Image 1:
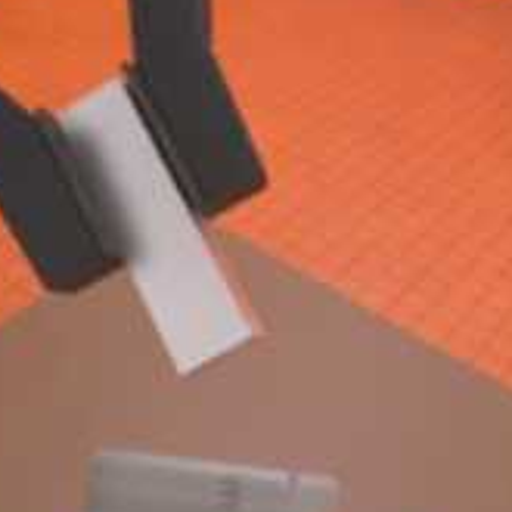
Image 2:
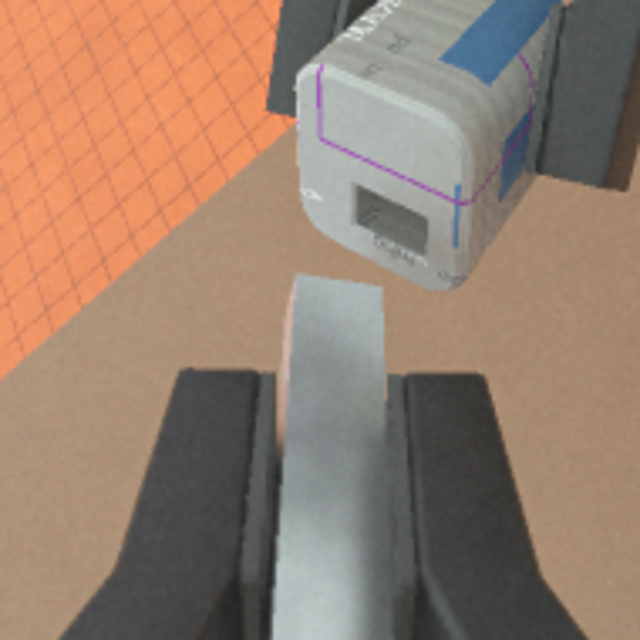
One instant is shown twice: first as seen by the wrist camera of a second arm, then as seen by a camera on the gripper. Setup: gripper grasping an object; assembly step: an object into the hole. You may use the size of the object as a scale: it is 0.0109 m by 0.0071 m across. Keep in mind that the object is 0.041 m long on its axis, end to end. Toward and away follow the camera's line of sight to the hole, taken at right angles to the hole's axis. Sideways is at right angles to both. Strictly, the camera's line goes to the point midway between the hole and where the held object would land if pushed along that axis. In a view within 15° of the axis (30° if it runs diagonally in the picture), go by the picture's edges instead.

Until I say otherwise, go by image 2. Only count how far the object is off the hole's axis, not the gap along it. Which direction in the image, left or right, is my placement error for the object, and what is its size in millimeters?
Right, 1 mm
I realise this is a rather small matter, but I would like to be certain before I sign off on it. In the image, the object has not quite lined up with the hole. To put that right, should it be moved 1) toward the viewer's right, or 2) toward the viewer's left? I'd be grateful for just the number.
2
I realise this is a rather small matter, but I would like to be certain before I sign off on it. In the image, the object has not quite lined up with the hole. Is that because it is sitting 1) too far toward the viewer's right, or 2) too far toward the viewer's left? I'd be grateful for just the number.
1
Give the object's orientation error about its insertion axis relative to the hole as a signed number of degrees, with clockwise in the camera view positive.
12°
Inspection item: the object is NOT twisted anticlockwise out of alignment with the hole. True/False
True
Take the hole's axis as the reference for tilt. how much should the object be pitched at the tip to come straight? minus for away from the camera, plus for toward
+19°
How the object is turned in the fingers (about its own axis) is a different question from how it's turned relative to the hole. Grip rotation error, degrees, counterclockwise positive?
-10°
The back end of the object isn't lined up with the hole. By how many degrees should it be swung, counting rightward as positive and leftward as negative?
-29°
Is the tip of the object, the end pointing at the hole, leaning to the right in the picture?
No
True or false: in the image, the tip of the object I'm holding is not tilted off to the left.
False
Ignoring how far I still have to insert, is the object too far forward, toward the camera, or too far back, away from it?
It's too far back.
